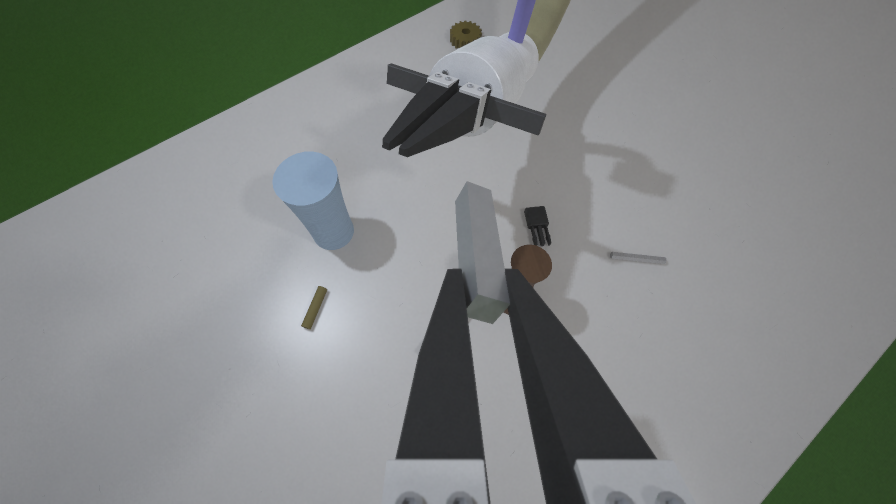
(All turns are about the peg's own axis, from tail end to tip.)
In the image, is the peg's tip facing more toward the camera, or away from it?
away

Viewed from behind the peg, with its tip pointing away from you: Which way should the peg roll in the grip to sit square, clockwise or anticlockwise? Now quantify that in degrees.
24° anticlockwise

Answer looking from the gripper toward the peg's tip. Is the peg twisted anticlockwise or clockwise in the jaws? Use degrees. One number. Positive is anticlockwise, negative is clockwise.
-24
